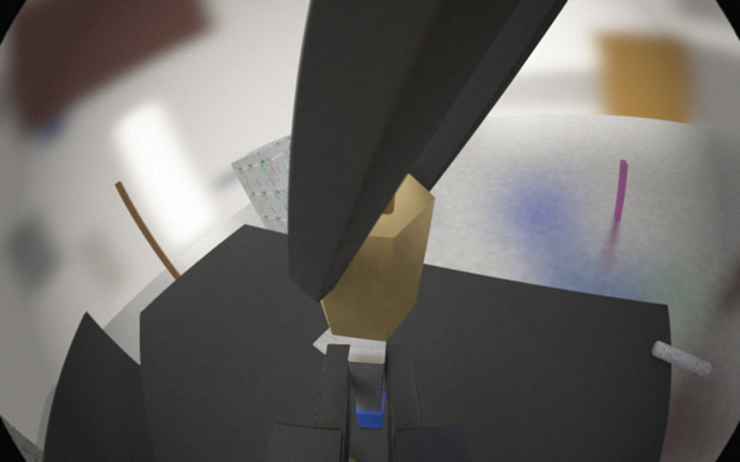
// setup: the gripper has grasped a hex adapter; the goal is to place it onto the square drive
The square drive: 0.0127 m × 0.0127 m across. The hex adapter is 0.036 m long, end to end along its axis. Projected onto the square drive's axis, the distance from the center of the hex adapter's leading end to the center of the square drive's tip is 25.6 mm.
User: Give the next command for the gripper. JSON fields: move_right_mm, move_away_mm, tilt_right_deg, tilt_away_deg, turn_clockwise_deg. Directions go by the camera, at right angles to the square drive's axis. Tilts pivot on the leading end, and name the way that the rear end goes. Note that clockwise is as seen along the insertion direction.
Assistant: {"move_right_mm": 0.0, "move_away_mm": 0.0, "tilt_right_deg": 0, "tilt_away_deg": 8, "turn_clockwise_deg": -3}
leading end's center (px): [365, 301]
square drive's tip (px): [367, 347]
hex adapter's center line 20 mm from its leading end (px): [363, 253]
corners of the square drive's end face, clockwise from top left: [352, 332], [386, 334], [384, 363], [347, 361]
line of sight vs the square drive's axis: 31°
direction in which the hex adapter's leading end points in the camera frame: [0.01, 0.76, 0.65]
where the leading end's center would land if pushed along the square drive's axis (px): [367, 347]
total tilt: 8°
